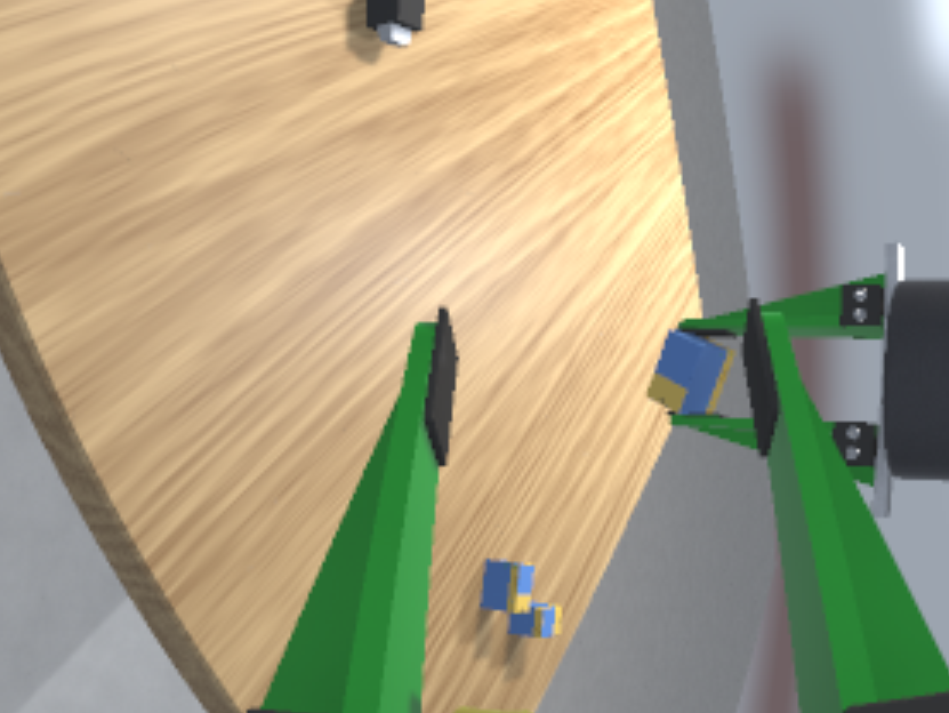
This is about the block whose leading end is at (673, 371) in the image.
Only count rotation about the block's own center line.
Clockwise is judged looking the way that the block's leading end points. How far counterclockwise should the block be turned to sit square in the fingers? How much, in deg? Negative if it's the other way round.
-22.6
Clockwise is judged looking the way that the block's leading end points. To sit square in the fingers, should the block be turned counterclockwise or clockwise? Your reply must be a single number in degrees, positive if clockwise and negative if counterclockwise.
22.6
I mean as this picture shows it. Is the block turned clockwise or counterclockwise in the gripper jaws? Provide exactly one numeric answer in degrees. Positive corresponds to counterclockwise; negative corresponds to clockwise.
-22.6
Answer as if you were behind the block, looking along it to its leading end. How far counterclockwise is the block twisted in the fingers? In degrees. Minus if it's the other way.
22.6
